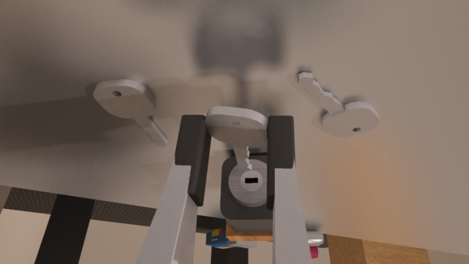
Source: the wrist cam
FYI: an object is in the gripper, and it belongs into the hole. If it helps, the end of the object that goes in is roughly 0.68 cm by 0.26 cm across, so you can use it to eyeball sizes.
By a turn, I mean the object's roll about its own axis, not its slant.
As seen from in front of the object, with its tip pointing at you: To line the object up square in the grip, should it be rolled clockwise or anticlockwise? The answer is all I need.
clockwise
